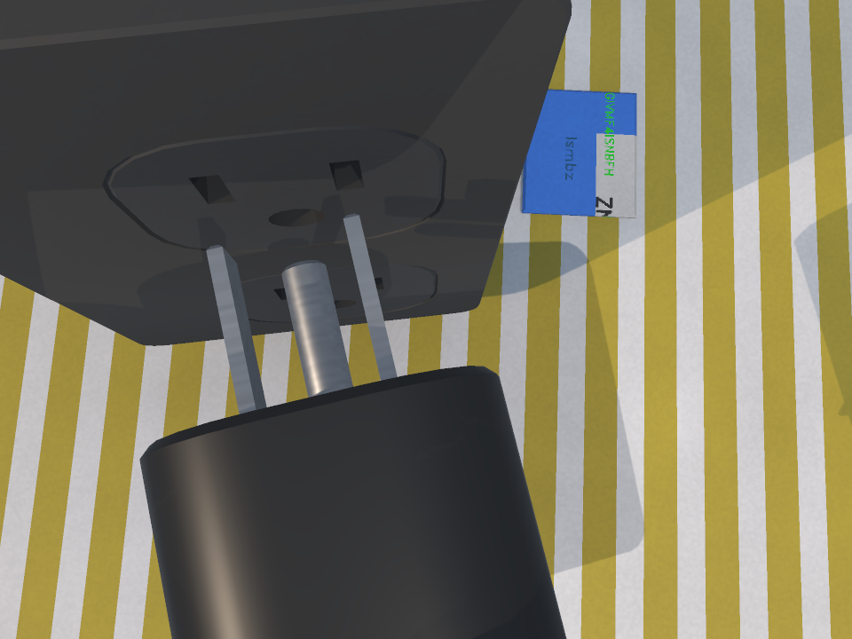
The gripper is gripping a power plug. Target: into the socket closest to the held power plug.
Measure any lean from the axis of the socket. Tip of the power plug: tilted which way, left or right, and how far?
7° to the left

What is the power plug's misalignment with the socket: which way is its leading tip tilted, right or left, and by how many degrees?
Left, 7 degrees

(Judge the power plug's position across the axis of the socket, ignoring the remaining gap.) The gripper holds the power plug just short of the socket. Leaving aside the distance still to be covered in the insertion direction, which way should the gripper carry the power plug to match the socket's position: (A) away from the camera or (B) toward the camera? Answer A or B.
B

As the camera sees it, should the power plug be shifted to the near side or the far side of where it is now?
the near side
